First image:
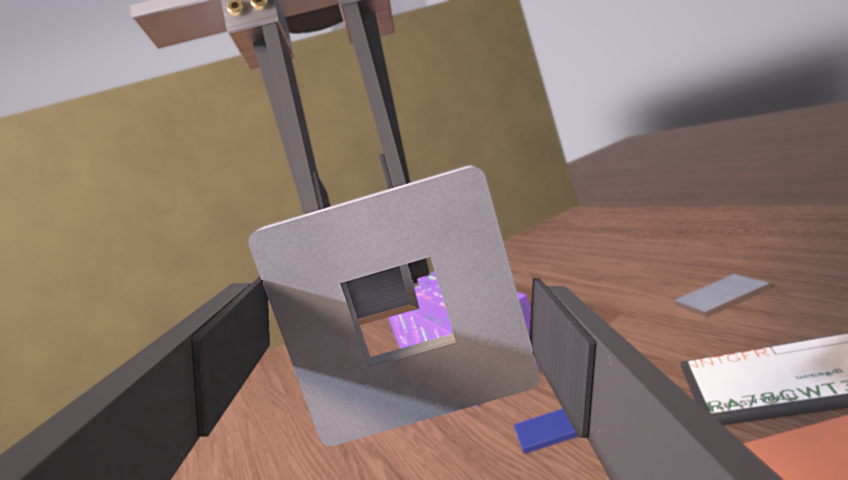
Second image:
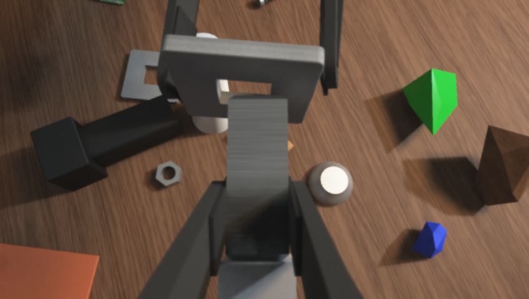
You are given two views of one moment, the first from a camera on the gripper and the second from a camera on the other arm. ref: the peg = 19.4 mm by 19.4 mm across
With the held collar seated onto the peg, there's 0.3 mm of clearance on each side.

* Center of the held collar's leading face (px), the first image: (399, 304)
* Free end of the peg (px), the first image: (369, 281)
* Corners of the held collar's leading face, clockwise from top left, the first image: (252, 229), (478, 162), (536, 375), (327, 434)
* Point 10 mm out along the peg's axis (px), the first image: (367, 287)
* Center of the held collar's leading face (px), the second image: (244, 94)
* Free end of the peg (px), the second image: (258, 102)
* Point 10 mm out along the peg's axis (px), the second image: (258, 75)
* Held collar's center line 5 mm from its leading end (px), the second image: (245, 82)
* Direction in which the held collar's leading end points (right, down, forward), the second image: [-0.07, 0.95, -0.30]
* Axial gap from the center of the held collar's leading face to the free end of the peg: 5 mm
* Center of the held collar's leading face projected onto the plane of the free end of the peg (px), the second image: (244, 107)
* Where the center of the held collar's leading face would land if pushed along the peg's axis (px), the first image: (399, 301)
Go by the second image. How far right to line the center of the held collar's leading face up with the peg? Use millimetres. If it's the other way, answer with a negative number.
5
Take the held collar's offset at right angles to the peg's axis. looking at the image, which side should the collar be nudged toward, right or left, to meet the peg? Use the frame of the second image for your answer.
right
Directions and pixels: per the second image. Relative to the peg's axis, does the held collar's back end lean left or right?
Right
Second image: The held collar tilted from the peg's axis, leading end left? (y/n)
Yes
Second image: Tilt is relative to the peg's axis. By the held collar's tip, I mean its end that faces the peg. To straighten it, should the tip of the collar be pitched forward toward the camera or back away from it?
The tip should be pitched back away from the camera.
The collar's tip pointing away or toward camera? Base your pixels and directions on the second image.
toward
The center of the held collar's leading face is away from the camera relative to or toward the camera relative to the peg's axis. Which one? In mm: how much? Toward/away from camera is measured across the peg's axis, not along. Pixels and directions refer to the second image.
Away, 7 mm
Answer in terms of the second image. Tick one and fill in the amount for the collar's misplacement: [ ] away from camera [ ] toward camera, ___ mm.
Away from camera, 7 mm
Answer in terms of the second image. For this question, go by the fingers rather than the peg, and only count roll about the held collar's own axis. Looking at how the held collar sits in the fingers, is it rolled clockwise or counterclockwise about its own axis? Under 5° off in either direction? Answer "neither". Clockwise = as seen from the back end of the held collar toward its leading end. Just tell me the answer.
Counterclockwise
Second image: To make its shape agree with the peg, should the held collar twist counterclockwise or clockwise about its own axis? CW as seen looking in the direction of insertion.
Clockwise
